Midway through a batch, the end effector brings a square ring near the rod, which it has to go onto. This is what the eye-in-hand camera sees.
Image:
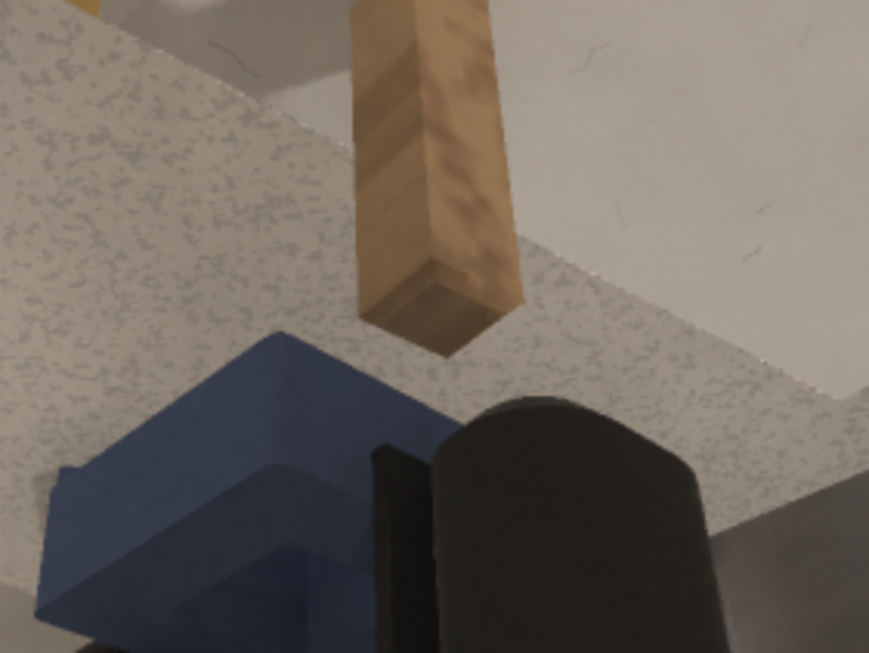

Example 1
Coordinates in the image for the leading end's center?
(299, 478)
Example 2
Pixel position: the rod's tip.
(441, 321)
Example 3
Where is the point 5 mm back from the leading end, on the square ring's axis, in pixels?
(299, 568)
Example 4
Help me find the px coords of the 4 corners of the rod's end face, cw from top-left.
(377, 327), (435, 281), (505, 314), (447, 358)
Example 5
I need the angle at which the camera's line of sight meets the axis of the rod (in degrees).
53
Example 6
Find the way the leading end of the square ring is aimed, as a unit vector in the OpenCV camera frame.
[-0.02, -0.76, 0.65]
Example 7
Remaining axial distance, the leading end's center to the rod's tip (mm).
7.8 mm
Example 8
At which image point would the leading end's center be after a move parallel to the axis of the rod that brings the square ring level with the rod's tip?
(300, 353)
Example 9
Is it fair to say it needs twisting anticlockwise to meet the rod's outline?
Yes
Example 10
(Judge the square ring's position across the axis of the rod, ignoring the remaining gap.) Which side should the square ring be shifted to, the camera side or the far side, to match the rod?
The camera side, 2.4 mm.
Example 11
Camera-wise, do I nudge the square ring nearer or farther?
nearer
